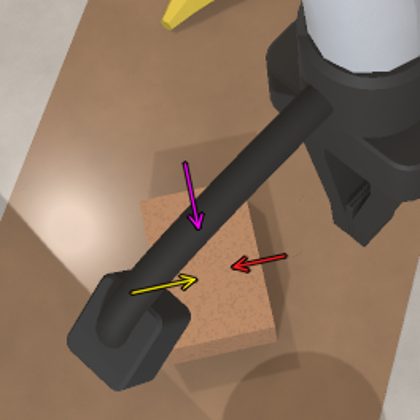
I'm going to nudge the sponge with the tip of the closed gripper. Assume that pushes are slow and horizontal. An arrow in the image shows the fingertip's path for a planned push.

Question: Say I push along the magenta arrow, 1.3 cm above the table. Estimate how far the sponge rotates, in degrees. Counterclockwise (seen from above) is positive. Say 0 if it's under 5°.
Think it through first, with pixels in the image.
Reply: The push goes from [185, 163] to [198, 227].
In the image, it goes mostly down.
The center of mass is at [208, 270].
The push's line passes through the center of mass.
Pushing down, through the center of mass, slides it with almost no turn.
Answer: 0
